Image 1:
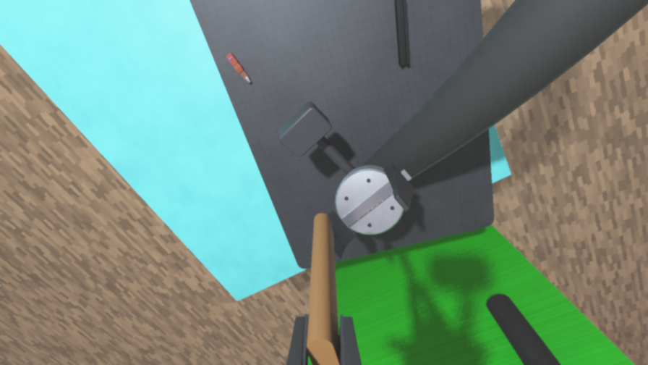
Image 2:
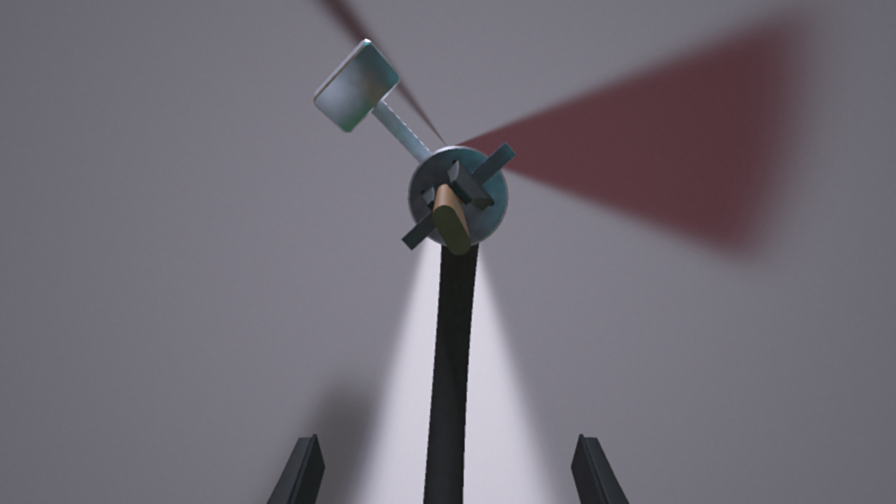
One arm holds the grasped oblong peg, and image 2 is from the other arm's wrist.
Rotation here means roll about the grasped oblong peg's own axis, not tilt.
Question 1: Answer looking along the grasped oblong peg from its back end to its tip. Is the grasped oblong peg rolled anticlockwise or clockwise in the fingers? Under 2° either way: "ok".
Anticlockwise
